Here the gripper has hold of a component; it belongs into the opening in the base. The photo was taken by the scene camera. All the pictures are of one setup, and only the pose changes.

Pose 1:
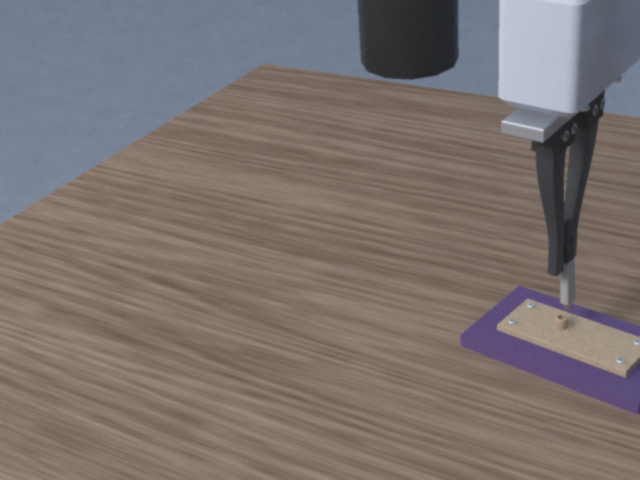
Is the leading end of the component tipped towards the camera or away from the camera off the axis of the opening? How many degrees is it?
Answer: towards, 2 deg
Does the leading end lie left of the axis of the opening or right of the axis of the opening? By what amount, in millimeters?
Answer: right, 3.0 mm
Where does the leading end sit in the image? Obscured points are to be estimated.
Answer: (568, 308)
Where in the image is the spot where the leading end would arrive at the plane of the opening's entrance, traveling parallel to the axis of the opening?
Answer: (568, 309)
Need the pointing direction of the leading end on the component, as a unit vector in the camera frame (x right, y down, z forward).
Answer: [0.11, 0.88, 0.46]

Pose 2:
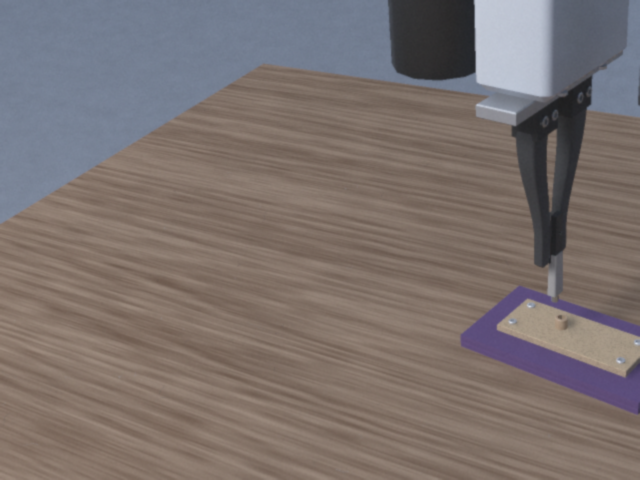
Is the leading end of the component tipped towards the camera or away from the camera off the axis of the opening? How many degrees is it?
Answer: 0 deg
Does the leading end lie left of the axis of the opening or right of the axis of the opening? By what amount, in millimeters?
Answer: left, 3.3 mm
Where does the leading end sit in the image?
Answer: (554, 300)
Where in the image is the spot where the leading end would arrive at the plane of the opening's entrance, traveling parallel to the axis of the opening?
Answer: (554, 314)
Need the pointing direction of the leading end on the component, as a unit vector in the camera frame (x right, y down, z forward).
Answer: [0.09, 0.86, 0.50]

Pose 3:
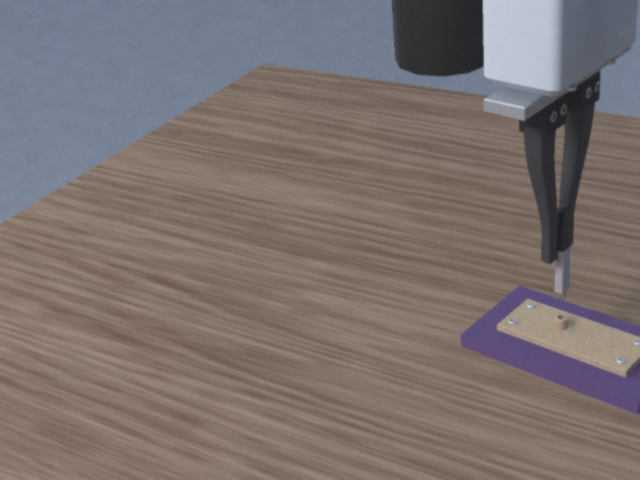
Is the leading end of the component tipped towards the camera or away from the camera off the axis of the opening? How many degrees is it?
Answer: 0 deg
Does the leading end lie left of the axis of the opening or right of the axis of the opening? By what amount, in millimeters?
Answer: 0.0 mm
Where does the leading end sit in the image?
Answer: (562, 297)
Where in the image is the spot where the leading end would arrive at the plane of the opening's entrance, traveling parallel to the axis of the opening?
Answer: (561, 317)
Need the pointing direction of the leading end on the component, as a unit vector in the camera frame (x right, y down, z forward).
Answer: [0.09, 0.87, 0.49]

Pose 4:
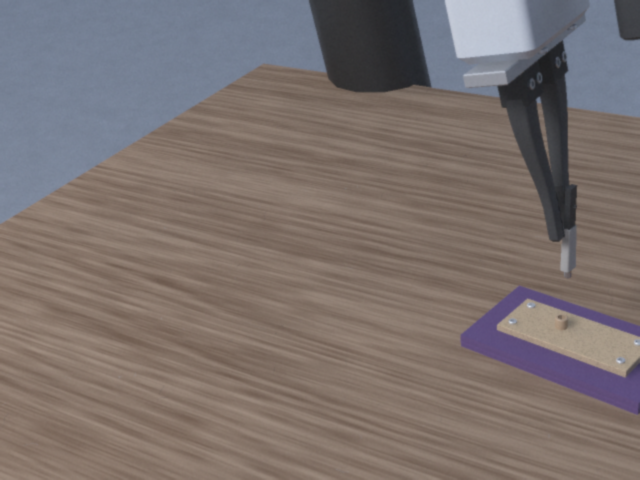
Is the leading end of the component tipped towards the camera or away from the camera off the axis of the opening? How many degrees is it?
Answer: towards, 1 deg
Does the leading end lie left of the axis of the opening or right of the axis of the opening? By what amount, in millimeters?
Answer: right, 2.4 mm
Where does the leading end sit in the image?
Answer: (567, 276)
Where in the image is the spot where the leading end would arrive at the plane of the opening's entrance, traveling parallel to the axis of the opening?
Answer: (566, 312)
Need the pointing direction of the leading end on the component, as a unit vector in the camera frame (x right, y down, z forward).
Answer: [0.07, 0.87, 0.48]

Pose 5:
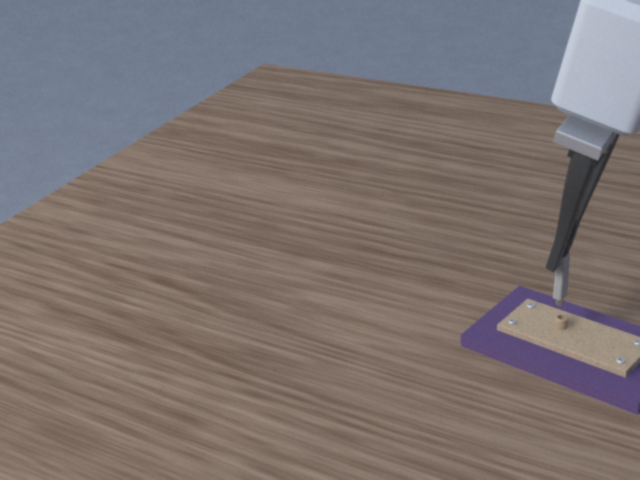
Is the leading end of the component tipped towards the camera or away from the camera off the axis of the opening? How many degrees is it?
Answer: towards, 6 deg
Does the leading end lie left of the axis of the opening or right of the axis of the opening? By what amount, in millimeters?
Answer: left, 1.2 mm
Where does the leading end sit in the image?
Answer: (559, 304)
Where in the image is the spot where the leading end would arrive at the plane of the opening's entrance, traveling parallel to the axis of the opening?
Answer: (559, 315)
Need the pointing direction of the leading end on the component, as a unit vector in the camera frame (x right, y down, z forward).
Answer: [0.02, 0.91, 0.42]

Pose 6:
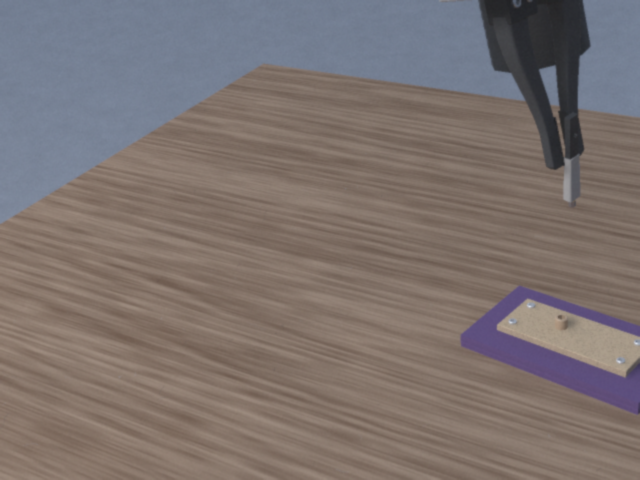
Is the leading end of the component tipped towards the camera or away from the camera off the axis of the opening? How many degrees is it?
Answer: away, 7 deg
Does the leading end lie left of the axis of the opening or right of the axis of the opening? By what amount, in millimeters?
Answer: right, 3.5 mm
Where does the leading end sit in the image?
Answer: (572, 205)
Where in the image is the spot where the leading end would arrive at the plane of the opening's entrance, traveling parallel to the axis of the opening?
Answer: (569, 309)
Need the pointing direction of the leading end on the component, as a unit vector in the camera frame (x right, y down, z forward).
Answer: [0.14, 0.80, 0.58]

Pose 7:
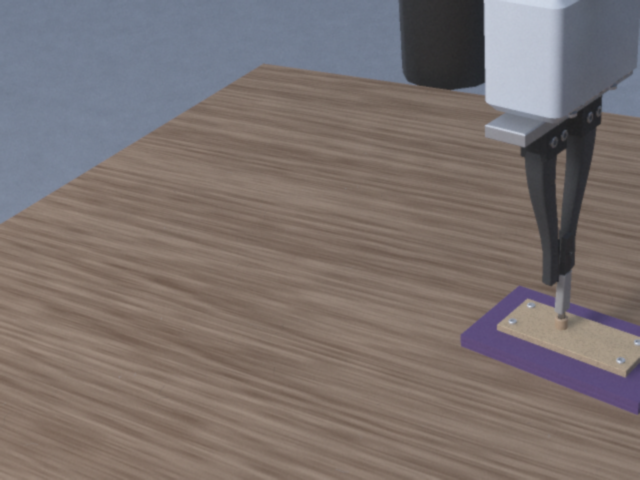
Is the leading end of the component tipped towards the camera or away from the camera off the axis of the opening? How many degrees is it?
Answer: away, 5 deg
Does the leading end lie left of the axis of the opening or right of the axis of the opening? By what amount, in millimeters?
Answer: 0.0 mm
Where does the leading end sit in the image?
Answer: (561, 316)
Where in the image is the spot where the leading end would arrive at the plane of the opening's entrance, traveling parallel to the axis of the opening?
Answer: (561, 317)
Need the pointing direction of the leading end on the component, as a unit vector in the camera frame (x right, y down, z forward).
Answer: [0.07, 0.82, 0.57]

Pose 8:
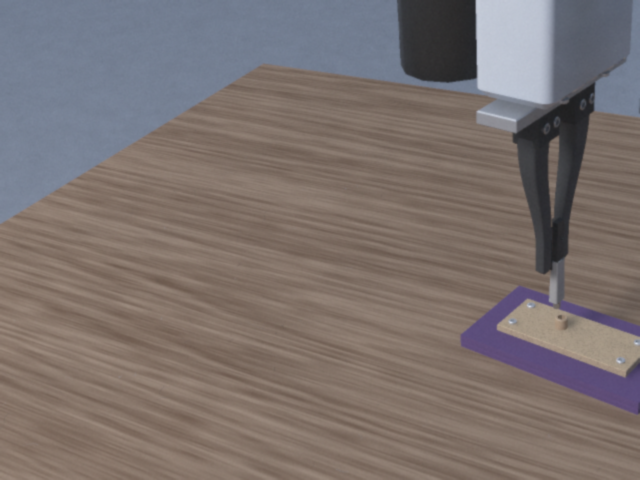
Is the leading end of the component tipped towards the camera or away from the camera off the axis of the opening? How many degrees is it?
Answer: 0 deg
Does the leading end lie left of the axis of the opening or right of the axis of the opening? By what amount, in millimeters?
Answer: left, 2.4 mm
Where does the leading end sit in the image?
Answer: (556, 307)
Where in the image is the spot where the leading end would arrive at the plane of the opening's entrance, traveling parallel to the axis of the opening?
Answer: (556, 318)
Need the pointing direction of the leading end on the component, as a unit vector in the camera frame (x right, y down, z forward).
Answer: [0.09, 0.87, 0.49]
